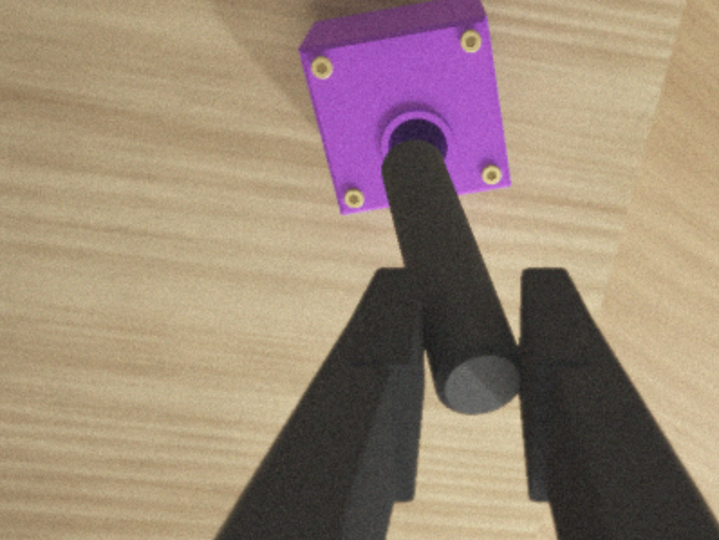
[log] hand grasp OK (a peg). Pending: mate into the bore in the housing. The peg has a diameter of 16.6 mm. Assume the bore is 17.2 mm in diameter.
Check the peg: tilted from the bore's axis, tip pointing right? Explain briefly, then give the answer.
Tip at (412, 167)
50 mm back along its center line: (445, 270)
If it were straight, that would be at (410, 248)
The difference has a component of 35.5 px right
At about 4.82 px/mm, that's 35.5 / 4.82 = 7.4 mm
Its rear end leans asin(7.4 / 50) = 9° that way, so its tip points left
Answer: No

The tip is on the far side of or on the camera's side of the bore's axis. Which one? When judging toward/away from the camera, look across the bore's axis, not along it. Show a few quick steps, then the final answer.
Tip at (412, 167), bore at (417, 147)
Gap along the axis ≈ 25.3 mm
Pushed straight in, it lands at (412, 137)
Its miss has a component of 10.4 px towards the camera
Scale that way ≈ 3.39 px/mm
Offset = 10.4 / 3.39 = 3.1 mm
Answer: Camera's side

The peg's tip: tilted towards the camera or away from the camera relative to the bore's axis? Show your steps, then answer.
Tip at (412, 167)
50 mm back along its center line: (445, 270)
If it were straight, that would be at (410, 248)
The difference has a component of 23.4 px away from the camera
At about 4.34 px/mm, that's 23.4 / 4.34 = 5.4 mm
Its rear end leans asin(5.4 / 50) = 6° that way, so its tip points towards the camera
Answer: Towards

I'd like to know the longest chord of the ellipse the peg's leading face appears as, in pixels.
52 px

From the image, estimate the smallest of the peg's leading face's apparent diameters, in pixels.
46 px

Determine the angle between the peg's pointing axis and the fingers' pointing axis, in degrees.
15°

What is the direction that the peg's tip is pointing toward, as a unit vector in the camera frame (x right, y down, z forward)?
[-0.20, -0.57, 0.79]

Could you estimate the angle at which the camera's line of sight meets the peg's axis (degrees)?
27°
